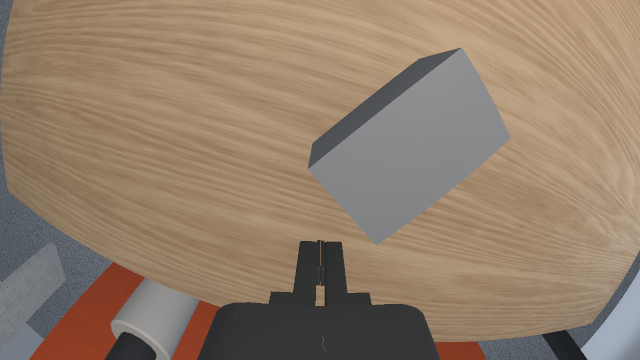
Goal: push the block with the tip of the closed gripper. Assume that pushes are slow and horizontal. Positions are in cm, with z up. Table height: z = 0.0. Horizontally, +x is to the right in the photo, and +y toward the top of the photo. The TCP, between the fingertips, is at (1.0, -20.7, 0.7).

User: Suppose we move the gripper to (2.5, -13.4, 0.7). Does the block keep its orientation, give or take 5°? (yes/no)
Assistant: no

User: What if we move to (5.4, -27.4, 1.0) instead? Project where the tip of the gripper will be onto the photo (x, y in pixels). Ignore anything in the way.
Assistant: (373, 314)

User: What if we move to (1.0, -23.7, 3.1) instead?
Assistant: (320, 304)
